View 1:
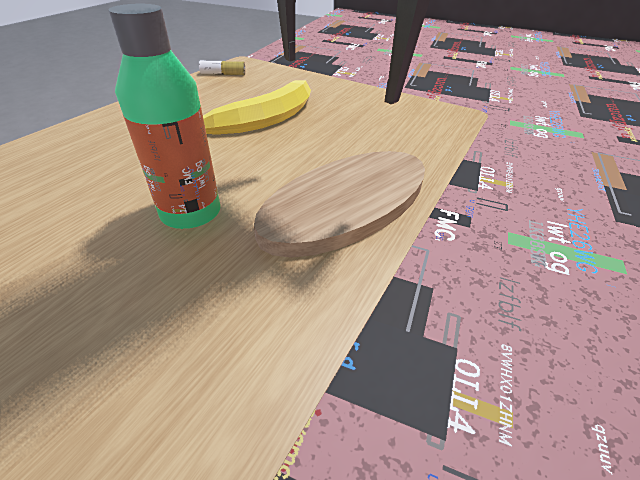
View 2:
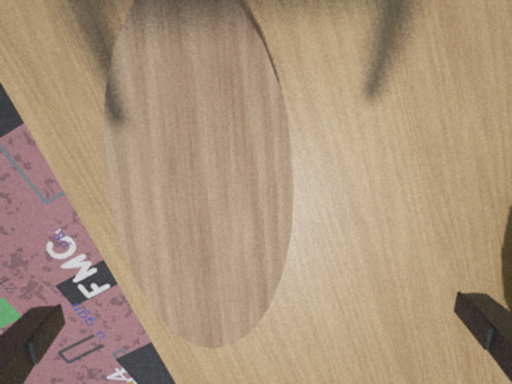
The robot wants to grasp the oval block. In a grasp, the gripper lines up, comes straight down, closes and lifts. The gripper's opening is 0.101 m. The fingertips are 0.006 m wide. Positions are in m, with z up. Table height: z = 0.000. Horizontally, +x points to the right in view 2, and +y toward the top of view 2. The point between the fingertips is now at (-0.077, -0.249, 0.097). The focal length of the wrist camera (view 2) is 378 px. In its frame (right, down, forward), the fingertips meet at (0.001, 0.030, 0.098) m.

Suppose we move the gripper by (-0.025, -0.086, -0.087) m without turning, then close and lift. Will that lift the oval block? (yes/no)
no

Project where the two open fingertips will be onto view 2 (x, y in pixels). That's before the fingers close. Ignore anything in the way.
(117, 340) and (301, 335)

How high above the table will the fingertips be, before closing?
0.011 m

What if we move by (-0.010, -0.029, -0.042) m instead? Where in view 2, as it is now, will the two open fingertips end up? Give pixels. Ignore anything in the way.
(100, 305) and (360, 297)

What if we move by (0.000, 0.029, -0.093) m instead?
(145, 131) and (363, 125)
